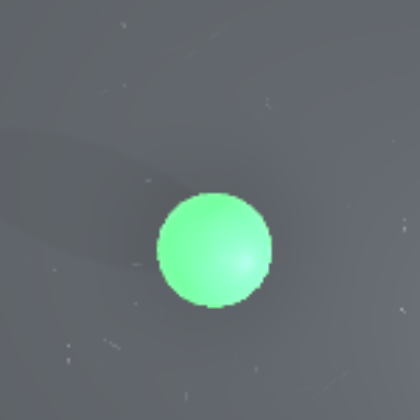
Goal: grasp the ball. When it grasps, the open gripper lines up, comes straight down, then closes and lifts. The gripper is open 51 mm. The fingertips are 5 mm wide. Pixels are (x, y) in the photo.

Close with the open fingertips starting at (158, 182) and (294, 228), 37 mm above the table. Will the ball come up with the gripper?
No
